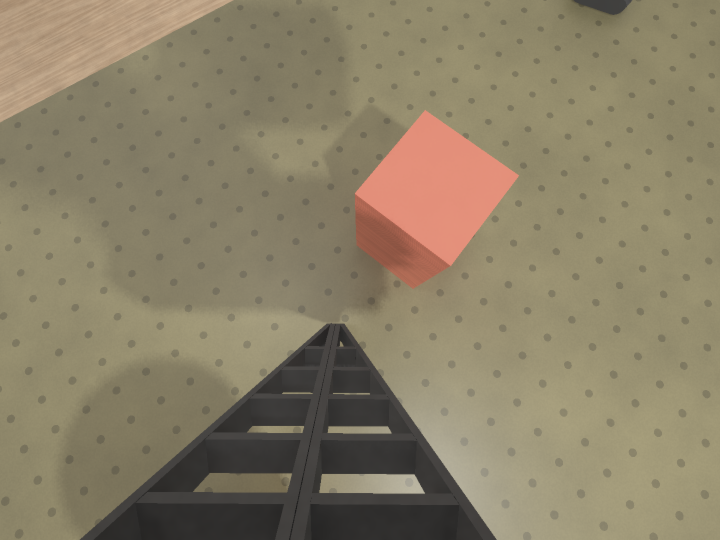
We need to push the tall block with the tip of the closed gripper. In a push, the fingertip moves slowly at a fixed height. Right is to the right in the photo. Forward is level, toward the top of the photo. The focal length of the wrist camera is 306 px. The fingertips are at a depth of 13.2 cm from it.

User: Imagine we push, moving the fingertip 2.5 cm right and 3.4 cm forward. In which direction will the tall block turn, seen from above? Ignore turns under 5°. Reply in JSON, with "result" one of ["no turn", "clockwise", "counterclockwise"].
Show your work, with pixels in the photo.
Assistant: The push goes from [335, 331] to [392, 254].
In the photo, it goes mostly up.
The center of mass is at [417, 218]. Projected to the push's height, it's at [410, 232].
The push's line passes through the center of mass.
Pushing up, through the center of mass, slides it with almost no turn.
Answer: {"result": "no turn"}
